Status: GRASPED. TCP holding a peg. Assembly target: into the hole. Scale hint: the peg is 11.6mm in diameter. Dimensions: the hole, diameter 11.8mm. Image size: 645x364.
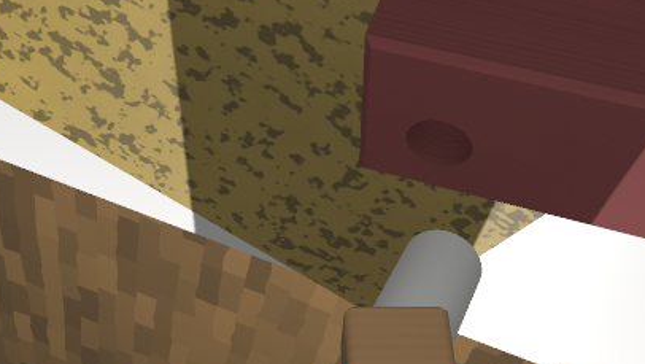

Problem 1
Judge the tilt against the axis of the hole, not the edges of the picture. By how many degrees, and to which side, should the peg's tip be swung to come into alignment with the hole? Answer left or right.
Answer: 6 degrees, left
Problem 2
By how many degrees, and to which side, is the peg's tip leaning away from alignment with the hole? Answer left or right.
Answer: 6 degrees, right
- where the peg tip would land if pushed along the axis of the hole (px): (491, 106)
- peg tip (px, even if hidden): (444, 260)
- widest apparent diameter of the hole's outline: 68 px
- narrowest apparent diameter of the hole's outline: 43 px
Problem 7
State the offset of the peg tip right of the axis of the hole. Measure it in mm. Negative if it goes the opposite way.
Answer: 6.4
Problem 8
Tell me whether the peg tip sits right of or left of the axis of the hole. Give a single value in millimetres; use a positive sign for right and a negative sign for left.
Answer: 6.4
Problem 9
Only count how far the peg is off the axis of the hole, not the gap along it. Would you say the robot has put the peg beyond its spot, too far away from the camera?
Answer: No
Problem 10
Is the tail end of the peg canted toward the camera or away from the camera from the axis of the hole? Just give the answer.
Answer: toward
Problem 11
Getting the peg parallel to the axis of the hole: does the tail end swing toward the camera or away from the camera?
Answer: away
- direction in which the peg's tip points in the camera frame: [0.39, -0.44, 0.81]
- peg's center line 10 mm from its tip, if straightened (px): (427, 316)
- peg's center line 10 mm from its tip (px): (426, 297)
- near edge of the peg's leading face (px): (454, 236)
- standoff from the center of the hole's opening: 31.8 mm
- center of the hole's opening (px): (439, 143)
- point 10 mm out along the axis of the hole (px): (424, 186)
